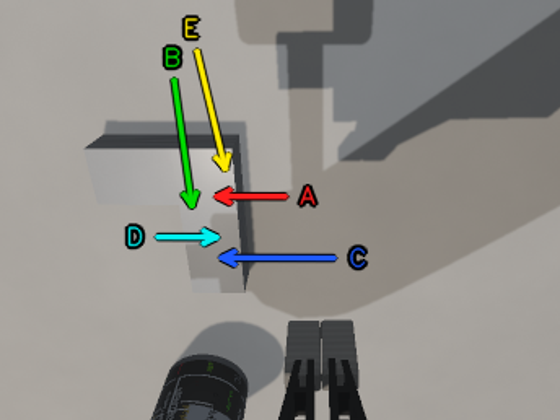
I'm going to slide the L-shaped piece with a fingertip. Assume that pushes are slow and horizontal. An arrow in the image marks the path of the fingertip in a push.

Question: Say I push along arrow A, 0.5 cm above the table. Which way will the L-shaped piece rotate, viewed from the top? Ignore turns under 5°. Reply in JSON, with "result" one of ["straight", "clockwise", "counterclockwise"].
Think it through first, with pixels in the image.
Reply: The push goes from [285, 196] to [217, 196].
In the image, it goes mostly left.
The center of mass is at [191, 201]. Projected to the push's height, it's at [194, 197].
The push's line passes through the center of mass.
Pushing left, through the center of mass, slides it with almost no turn.
Answer: {"result": "straight"}
